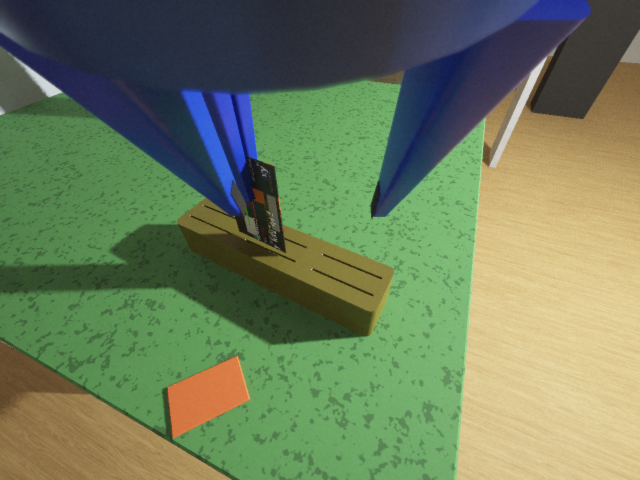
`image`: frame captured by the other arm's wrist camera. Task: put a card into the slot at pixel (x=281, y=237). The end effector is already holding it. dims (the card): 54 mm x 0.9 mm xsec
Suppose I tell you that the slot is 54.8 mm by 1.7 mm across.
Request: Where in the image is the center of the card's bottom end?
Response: (261, 241)
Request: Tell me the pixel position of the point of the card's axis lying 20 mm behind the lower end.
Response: (258, 225)
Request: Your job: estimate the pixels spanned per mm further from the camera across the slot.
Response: 0.8
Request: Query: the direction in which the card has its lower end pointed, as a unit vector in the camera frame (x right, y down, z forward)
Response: [0.01, 0.72, 0.70]
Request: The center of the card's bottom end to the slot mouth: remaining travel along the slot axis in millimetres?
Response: 3.3 mm
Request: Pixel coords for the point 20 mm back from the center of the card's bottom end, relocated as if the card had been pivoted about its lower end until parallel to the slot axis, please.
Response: (258, 225)
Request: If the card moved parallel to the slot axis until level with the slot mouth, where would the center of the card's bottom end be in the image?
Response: (262, 244)
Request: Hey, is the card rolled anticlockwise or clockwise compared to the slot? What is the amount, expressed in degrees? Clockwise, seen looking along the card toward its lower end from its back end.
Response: clockwise, 2°
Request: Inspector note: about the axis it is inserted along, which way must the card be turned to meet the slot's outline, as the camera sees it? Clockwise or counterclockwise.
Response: counterclockwise
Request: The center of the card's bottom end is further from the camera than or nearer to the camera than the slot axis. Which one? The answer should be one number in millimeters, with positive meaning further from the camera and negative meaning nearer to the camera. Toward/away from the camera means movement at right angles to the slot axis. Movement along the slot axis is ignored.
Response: -4.1
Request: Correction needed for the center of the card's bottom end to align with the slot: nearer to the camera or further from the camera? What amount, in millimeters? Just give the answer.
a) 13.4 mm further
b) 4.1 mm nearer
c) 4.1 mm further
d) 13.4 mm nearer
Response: c
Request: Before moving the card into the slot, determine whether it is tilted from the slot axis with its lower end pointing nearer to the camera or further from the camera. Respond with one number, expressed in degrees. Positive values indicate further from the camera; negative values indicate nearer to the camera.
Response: -1
